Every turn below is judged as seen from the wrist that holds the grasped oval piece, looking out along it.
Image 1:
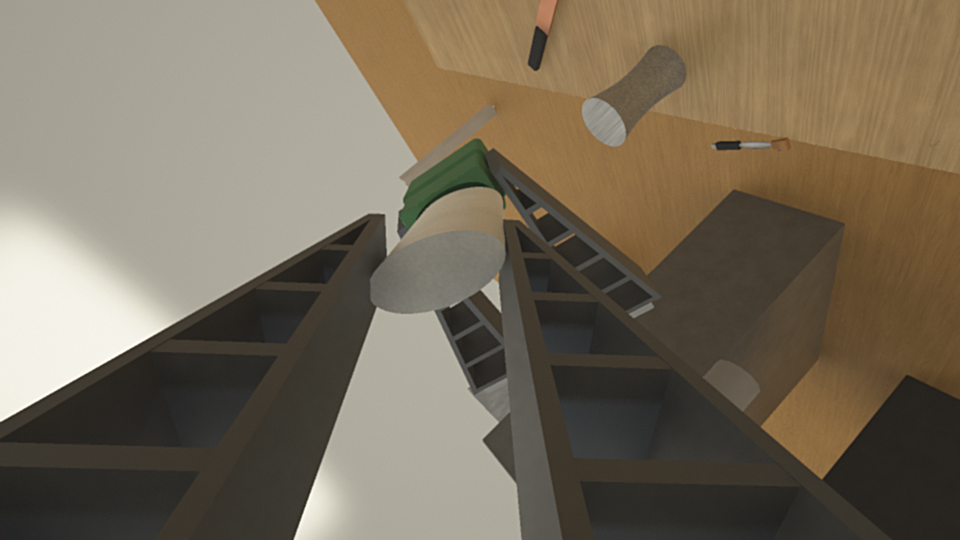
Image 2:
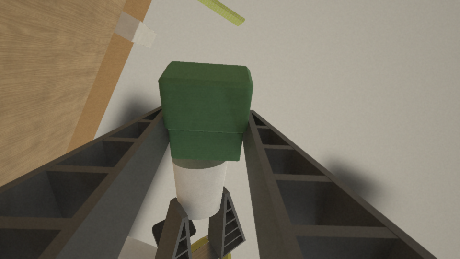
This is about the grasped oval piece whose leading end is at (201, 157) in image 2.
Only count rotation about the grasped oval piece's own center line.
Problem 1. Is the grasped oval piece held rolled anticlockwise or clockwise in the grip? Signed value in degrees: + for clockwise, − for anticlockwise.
-25

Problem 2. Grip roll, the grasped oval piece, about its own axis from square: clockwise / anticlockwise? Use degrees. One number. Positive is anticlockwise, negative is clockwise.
25

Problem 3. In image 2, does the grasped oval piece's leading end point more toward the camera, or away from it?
toward
